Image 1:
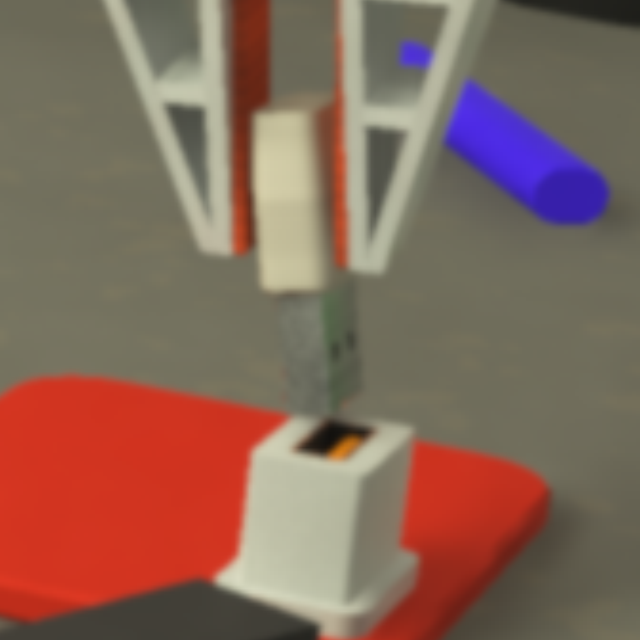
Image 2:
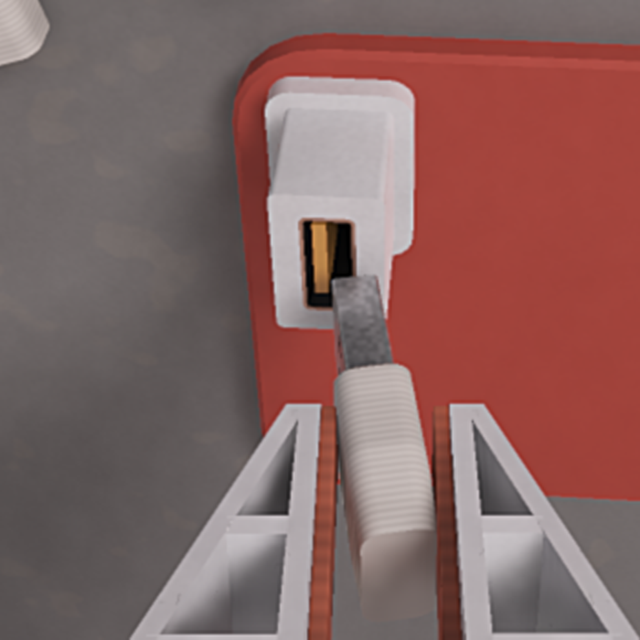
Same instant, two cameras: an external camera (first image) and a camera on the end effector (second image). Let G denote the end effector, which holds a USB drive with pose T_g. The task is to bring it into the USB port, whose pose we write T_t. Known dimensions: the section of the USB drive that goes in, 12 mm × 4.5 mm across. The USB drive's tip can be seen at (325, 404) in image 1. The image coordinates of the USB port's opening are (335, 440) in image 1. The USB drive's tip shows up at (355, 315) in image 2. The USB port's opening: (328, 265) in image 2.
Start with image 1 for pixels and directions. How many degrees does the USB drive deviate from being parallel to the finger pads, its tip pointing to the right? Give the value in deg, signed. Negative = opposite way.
8
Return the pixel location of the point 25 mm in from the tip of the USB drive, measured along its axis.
(305, 147)
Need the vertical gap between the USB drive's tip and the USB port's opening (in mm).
1.8 mm
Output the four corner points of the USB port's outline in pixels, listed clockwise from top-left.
(292, 451), (329, 420), (376, 430), (341, 461)
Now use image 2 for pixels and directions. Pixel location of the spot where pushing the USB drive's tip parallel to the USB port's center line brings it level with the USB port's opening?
(357, 302)
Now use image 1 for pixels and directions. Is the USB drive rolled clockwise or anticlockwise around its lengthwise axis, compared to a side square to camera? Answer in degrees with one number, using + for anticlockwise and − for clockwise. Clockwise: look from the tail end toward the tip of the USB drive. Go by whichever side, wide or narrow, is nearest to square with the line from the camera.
-17
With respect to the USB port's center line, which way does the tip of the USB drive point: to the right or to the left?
Right
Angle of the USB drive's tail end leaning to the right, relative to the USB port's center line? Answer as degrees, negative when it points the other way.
-12
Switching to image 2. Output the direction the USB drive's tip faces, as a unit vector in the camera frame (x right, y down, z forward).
[-0.15, -0.64, 0.76]
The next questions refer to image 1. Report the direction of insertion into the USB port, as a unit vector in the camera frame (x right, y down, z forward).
[-0.13, 0.94, 0.31]
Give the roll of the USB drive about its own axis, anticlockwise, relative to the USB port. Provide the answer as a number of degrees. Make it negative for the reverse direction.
0
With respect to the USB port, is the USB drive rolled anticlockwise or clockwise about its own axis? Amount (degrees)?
0 degrees
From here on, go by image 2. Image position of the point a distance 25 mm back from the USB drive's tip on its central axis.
(392, 532)
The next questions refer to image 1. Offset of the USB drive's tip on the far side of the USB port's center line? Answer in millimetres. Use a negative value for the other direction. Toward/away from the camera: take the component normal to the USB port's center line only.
5.6
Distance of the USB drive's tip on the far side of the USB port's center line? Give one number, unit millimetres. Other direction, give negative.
5.6
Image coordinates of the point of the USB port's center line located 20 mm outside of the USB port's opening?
(361, 238)
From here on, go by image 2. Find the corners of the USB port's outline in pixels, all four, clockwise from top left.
(301, 219), (351, 222), (353, 309), (306, 306)
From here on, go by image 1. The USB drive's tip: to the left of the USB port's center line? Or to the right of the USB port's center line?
Left
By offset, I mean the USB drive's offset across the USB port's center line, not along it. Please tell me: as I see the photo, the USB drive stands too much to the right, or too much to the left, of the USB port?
Too much to the left
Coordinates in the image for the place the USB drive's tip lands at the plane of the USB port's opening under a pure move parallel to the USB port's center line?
(322, 422)
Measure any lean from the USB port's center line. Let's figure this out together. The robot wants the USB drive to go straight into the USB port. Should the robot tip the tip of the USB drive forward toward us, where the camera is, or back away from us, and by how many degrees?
Back away from us, 5 degrees.
